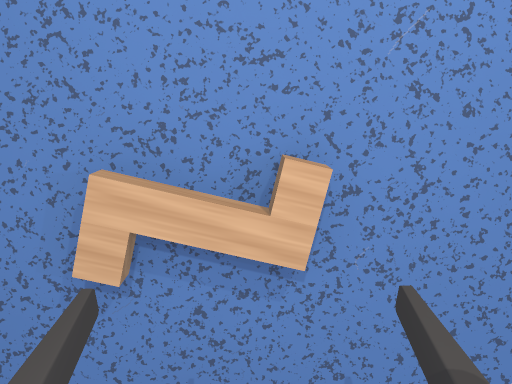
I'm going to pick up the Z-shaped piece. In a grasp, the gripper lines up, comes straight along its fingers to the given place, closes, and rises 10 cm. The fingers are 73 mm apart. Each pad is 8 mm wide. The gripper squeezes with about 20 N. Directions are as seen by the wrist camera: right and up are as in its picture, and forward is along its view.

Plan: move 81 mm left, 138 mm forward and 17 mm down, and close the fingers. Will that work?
Yes.

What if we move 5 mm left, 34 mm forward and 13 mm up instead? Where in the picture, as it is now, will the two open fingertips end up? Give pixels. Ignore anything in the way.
(122, 232) and (347, 230)

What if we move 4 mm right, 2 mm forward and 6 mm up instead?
(117, 272) and (410, 269)

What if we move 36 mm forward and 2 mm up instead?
(138, 265) and (360, 262)

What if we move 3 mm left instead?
(84, 299) and (384, 296)

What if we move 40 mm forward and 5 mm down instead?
(141, 285) and (357, 282)

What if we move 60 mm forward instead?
(155, 259) and (345, 258)

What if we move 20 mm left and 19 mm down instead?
(12, 377) and (314, 373)
